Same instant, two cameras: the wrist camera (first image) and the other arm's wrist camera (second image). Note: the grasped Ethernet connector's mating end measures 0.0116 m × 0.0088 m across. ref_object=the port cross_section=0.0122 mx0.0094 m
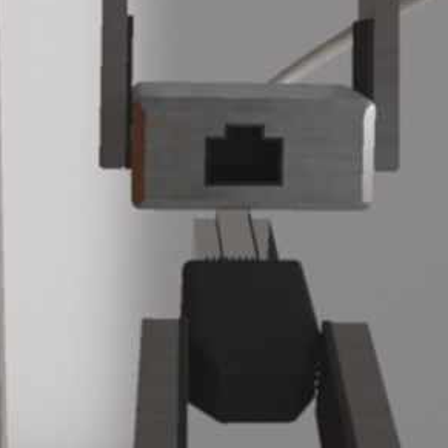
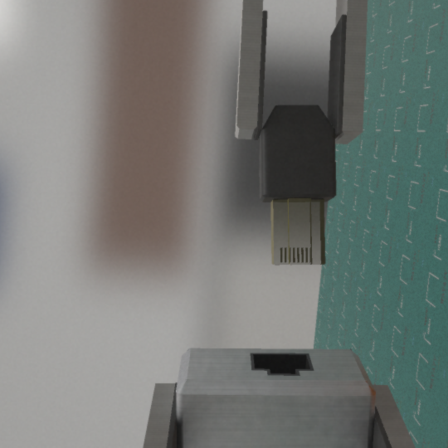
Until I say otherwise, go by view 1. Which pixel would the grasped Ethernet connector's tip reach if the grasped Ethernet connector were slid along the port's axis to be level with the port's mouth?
[219, 204]

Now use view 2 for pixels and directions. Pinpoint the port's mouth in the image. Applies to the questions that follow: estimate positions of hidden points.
[281, 361]

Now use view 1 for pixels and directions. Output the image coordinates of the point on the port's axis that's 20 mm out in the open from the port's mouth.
[257, 187]

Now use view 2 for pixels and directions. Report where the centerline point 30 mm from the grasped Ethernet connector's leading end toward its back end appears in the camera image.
[295, 136]

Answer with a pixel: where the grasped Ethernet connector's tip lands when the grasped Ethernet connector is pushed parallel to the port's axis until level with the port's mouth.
[295, 347]

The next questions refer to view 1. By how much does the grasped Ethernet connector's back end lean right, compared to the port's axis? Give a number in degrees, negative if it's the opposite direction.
0

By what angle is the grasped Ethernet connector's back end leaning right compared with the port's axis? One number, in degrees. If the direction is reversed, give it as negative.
0

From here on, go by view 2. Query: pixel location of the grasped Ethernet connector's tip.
[297, 264]

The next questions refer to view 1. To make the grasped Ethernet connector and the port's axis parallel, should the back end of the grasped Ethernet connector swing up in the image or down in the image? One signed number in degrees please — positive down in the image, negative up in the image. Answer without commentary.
-17

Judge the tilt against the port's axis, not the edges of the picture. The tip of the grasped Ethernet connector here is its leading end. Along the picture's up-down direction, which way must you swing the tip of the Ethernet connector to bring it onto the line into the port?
Downward

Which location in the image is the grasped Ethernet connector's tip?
[230, 236]

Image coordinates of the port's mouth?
[243, 161]

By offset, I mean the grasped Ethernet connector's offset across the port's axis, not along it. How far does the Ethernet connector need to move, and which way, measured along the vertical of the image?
7.4 mm toward the top

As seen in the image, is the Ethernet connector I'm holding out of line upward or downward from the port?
downward

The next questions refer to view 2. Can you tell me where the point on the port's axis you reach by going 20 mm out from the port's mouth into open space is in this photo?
[283, 276]

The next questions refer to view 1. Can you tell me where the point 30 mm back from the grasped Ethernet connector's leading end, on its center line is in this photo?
[252, 363]

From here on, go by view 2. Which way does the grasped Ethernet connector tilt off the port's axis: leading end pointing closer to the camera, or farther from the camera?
closer

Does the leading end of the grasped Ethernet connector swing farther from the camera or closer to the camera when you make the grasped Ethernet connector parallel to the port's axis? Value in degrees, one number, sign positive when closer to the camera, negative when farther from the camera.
-17
